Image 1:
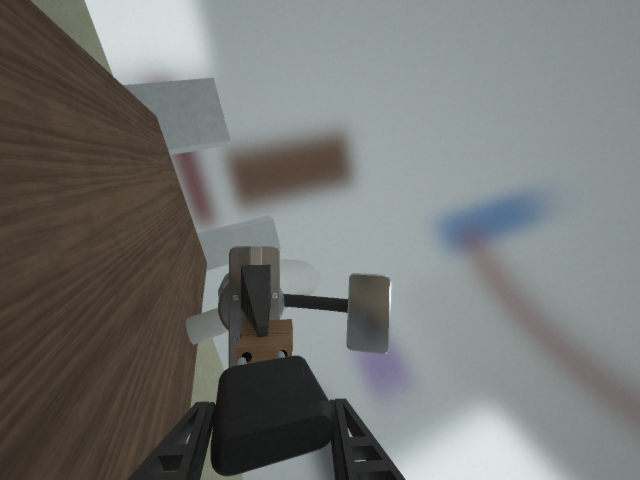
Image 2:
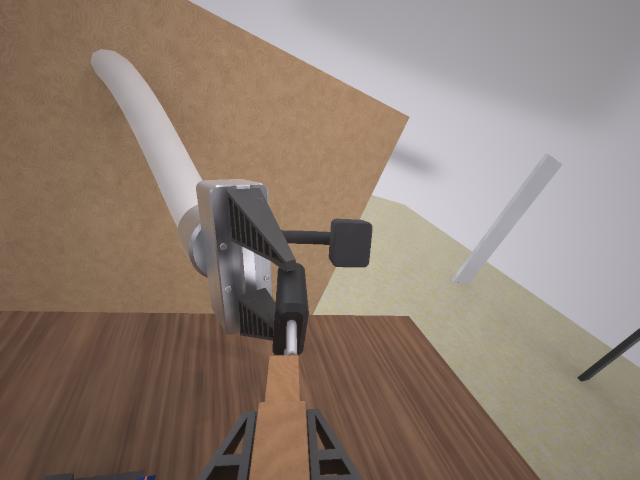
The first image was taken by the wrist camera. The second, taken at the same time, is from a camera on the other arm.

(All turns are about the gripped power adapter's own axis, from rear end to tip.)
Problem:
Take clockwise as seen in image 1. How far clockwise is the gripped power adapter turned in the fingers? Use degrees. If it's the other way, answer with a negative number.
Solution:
-5
